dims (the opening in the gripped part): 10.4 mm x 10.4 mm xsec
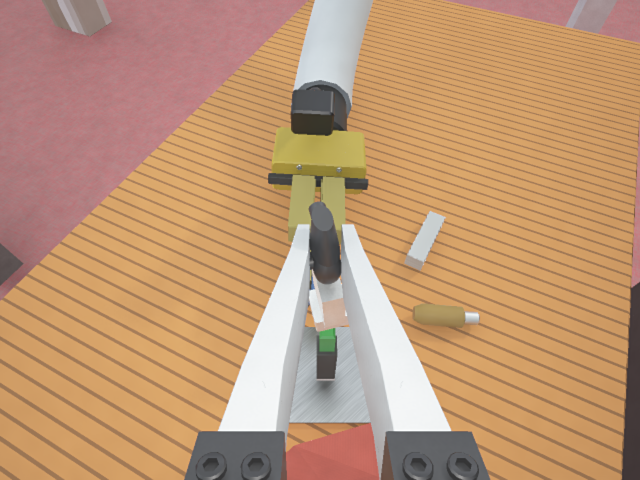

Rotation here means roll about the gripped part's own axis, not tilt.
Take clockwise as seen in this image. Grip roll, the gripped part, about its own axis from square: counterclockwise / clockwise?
Counterclockwise
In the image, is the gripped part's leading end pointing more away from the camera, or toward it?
Away
